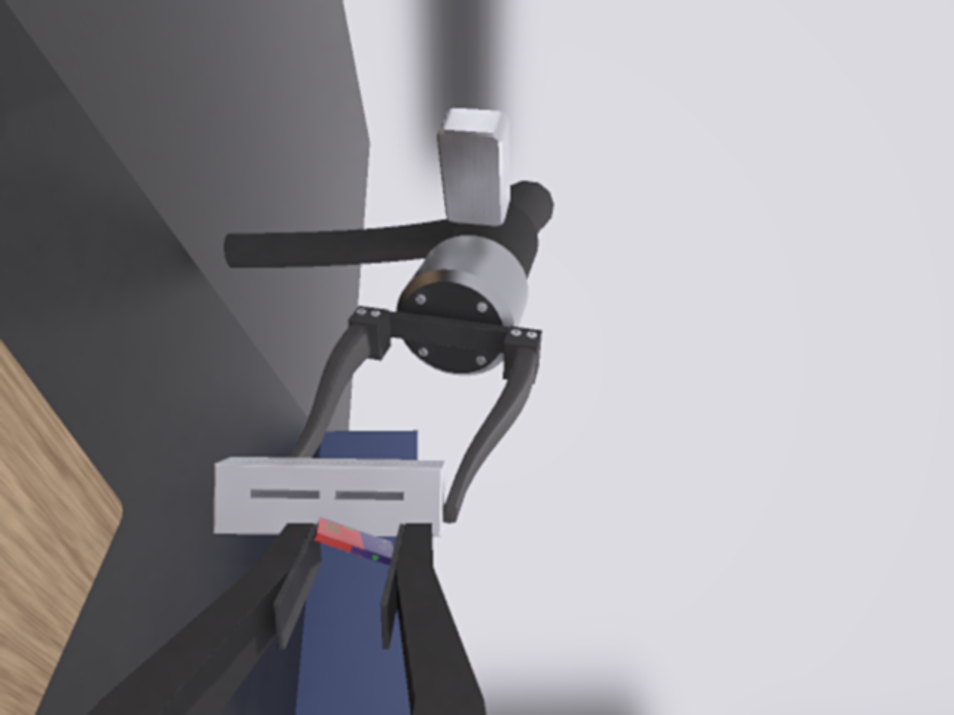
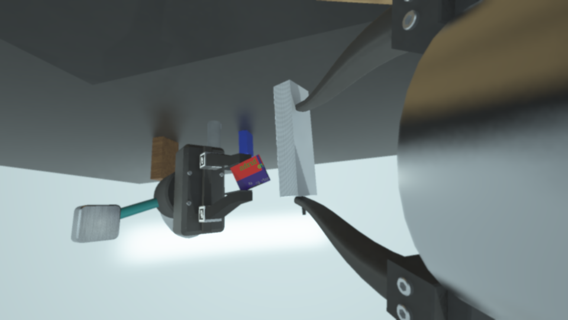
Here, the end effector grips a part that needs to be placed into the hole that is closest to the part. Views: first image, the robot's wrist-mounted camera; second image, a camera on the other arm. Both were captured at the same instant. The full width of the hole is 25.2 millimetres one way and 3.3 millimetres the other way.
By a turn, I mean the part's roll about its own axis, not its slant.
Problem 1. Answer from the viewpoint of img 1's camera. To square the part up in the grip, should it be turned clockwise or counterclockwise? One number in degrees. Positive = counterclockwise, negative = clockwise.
21
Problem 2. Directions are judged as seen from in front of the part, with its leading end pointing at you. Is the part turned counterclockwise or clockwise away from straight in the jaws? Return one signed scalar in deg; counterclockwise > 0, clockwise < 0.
21
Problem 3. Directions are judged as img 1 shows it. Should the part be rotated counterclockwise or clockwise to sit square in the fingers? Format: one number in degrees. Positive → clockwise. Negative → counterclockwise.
-21
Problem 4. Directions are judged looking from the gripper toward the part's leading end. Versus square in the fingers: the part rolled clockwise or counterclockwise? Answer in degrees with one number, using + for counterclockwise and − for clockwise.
-21
